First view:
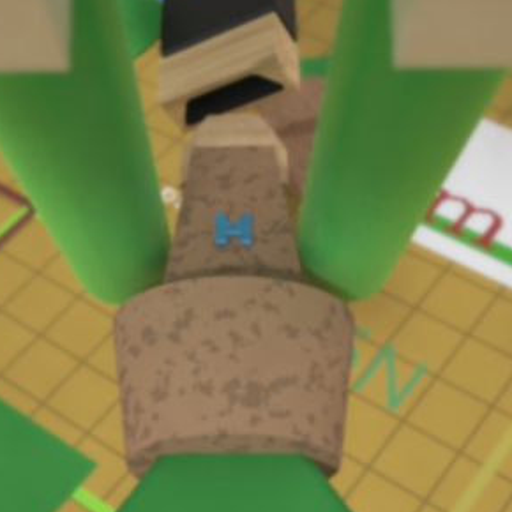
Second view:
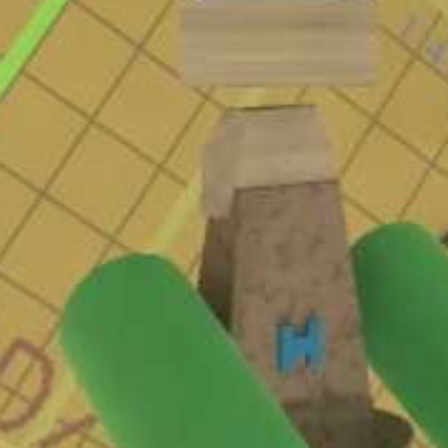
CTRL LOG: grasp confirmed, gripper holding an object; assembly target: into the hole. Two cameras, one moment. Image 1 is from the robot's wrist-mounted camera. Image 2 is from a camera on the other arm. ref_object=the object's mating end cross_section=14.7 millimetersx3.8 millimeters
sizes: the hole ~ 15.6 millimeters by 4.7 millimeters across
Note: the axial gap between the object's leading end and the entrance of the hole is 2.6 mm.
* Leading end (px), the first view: (233, 121)
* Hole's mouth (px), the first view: (227, 97)
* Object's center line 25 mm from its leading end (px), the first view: (233, 269)
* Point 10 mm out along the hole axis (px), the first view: (227, 152)
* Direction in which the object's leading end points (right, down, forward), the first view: [0.00, -0.87, 0.50]
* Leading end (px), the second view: (276, 107)
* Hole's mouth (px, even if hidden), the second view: (278, 83)
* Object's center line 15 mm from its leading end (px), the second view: (276, 258)
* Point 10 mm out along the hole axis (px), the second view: (278, 186)
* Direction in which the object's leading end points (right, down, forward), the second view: [0.00, -1.00, -0.09]
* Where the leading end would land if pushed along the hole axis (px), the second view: (276, 81)
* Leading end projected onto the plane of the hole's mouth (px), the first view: (233, 108)

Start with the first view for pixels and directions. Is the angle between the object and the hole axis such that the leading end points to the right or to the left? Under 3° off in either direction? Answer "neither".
neither

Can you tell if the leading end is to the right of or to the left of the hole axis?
Right

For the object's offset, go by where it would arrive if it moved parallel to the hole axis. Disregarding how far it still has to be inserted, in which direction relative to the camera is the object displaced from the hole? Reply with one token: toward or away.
away

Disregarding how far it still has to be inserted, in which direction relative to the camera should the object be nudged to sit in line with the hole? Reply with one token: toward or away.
toward

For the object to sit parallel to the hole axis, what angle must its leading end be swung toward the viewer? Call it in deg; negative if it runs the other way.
0

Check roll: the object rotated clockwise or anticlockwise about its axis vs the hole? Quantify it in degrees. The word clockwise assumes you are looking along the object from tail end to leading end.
Clockwise, 28°

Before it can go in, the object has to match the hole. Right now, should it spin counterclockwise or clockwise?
counterclockwise
